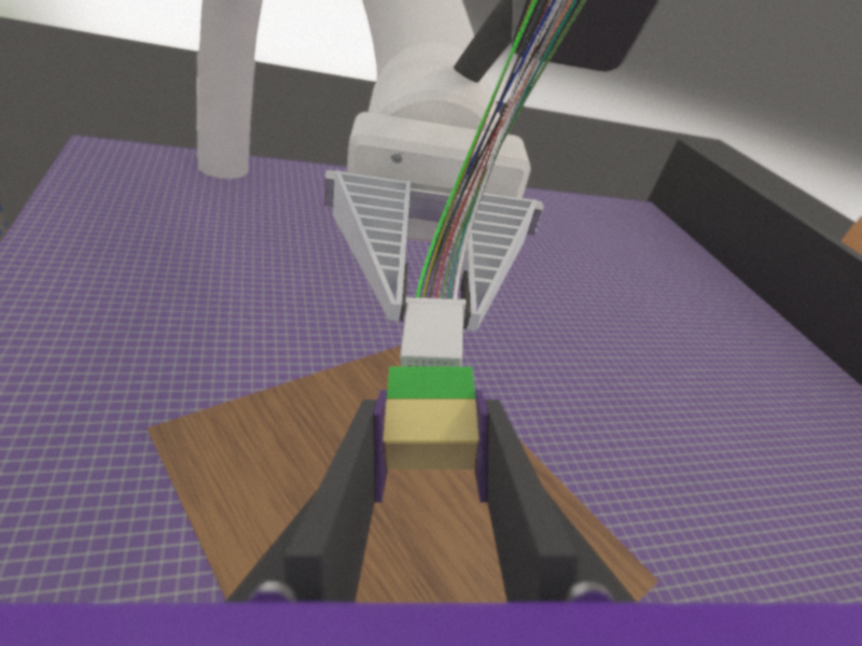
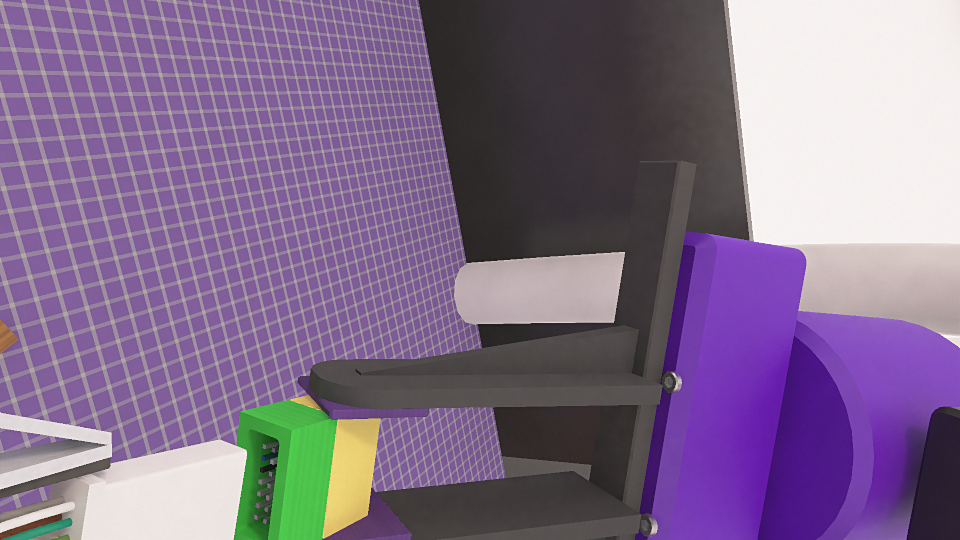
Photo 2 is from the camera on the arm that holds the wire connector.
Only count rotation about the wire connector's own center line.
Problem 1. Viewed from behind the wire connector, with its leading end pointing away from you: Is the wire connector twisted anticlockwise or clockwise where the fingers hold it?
Clockwise
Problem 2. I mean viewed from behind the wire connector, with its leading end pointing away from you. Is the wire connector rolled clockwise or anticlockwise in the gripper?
Clockwise
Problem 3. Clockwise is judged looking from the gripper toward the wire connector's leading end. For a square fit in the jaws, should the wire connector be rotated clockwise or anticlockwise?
Anticlockwise
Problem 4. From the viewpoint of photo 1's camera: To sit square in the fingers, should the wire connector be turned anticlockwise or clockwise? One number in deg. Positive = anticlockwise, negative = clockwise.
-9
